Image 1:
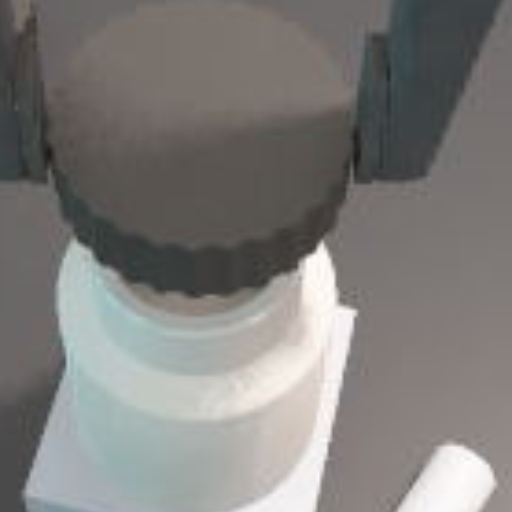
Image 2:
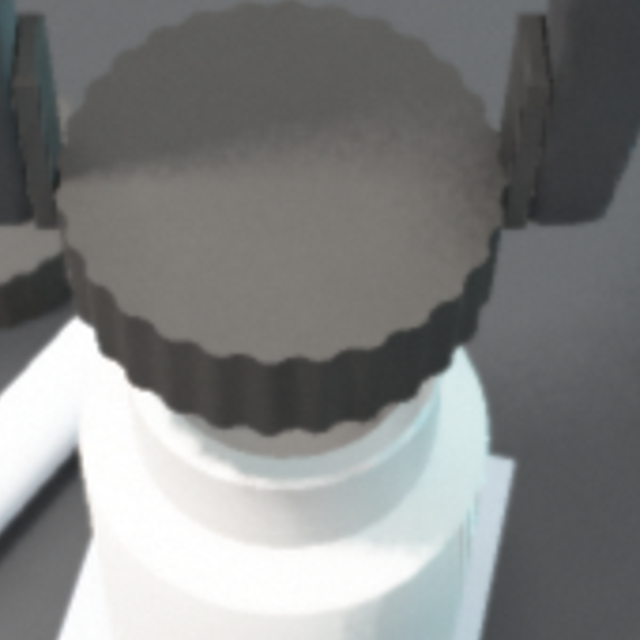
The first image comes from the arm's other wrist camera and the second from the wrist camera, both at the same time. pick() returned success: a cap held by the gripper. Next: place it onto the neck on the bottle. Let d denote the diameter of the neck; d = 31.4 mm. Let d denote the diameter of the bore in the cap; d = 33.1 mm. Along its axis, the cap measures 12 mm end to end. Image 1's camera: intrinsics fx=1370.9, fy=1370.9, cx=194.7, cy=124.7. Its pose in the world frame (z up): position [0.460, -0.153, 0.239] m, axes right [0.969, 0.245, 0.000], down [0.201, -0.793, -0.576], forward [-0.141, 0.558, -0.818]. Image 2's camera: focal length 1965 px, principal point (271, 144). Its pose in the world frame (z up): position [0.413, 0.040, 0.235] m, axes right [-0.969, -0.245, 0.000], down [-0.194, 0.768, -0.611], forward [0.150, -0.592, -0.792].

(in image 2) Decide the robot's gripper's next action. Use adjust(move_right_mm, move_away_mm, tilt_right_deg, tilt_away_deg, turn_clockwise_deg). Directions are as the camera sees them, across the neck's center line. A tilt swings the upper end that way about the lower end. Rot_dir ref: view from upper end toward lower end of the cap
adjust(0.5, 0.4, 0, 0, 0)
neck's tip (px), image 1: (196, 234)
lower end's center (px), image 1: (201, 167)
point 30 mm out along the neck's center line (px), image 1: (197, 109)
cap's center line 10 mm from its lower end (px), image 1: (201, 123)
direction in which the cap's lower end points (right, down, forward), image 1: [0.00, 0.58, 0.82]
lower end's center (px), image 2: (280, 247)
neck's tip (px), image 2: (285, 340)
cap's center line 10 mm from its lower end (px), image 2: (280, 181)
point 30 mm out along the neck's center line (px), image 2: (287, 151)
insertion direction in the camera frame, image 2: [0.00, 0.61, 0.79]
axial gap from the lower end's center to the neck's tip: 16.4 mm
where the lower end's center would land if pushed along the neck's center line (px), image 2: (279, 344)
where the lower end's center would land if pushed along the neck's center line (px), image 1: (200, 231)
